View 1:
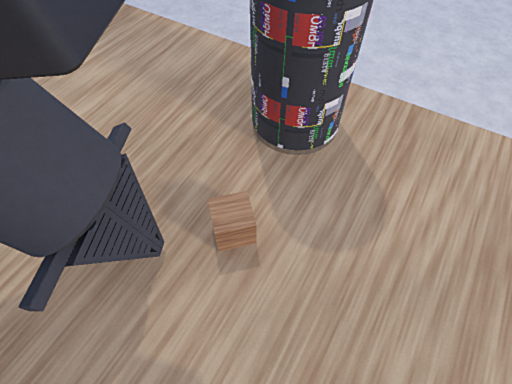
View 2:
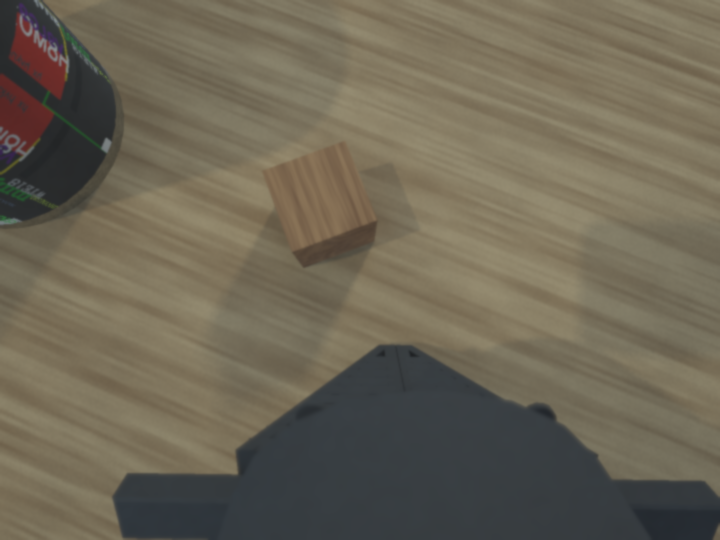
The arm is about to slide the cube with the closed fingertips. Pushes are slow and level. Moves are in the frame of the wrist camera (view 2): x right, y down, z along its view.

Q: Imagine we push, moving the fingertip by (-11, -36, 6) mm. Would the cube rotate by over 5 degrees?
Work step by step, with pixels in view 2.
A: The push goes from (395, 350) to (356, 226).
In view 2, it goes mostly up.
The center of mass is at (322, 209). Projected to the push's height, it's at (324, 215).
The push's line passes right of the center of mass.
Pushing up, right of the center of mass, turns it counterclockwise.
Answer: Yes

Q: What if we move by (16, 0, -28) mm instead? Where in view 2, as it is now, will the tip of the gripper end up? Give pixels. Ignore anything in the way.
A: (478, 374)

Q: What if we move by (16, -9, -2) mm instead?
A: (451, 319)
